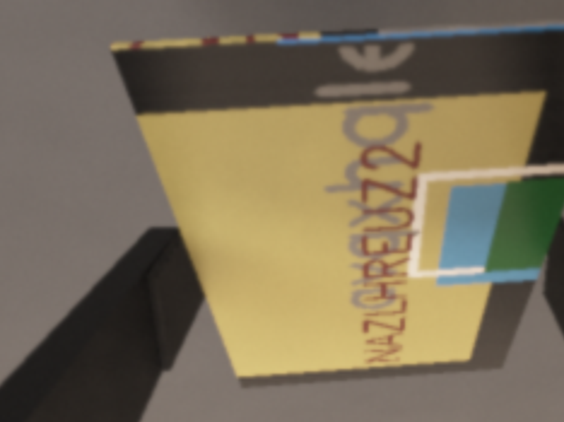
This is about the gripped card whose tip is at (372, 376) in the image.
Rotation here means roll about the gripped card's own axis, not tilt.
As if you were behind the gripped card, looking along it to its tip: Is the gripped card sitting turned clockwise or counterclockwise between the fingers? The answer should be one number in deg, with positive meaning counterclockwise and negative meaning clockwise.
+5
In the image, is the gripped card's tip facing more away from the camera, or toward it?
Away
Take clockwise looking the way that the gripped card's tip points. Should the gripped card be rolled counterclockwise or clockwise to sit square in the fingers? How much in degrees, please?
Clockwise, 5°
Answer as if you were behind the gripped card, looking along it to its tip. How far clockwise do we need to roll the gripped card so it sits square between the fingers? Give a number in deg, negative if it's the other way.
+5
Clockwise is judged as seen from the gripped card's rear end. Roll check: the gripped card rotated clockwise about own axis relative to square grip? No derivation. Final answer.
No
